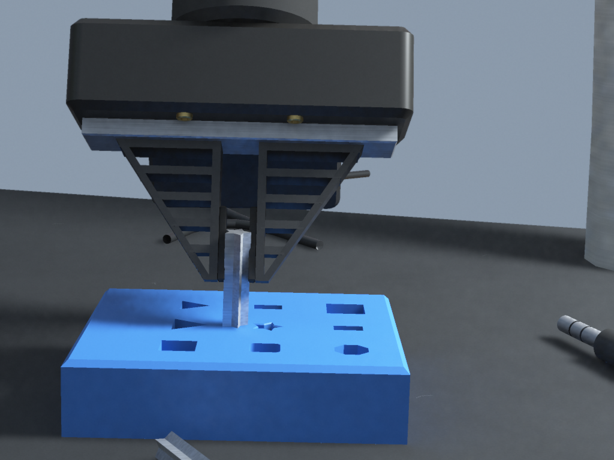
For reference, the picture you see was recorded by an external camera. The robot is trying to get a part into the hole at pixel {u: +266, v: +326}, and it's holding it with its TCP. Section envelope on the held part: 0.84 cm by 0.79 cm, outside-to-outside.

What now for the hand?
Tilt the part's upper end 3° away from the viewer, pivoting on its bottom. Shift the part 10.3 mm to the right. Then guide it straight in.

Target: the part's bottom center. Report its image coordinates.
(234, 324)

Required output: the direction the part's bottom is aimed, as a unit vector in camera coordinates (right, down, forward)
[-0.04, 0.97, 0.24]

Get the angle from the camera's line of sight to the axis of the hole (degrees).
74

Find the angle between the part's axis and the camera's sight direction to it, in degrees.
72

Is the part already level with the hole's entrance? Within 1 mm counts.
yes

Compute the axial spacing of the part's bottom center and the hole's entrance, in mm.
0.4

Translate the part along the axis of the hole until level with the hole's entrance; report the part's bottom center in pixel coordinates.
(234, 325)

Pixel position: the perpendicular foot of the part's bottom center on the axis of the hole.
(266, 325)

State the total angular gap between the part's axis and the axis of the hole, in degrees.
3
